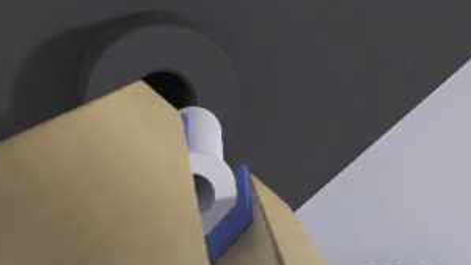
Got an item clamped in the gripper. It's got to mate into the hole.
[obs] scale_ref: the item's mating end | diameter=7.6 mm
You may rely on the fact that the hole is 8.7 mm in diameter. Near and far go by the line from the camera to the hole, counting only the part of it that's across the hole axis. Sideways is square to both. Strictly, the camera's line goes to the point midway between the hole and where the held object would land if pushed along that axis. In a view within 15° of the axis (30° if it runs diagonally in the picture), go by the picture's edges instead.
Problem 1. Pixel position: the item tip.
(193, 133)
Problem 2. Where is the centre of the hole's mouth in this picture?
(161, 102)
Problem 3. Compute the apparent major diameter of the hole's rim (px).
62
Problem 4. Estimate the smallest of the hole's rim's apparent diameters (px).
59
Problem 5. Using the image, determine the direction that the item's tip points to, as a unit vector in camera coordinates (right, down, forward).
[0.00, -0.20, 0.98]
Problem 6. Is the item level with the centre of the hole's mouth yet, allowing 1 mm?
no
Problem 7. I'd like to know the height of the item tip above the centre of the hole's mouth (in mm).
9.1
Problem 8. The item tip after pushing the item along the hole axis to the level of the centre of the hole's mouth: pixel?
(184, 116)
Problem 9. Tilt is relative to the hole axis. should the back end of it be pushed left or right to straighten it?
right
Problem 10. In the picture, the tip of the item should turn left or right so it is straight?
left
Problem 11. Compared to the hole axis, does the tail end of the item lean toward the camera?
yes
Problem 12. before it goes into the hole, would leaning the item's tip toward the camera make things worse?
no
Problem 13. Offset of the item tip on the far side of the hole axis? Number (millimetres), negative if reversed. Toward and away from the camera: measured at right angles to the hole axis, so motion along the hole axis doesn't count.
3.4
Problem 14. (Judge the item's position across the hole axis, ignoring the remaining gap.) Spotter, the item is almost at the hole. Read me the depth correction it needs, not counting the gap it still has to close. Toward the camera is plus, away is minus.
+3.4 mm
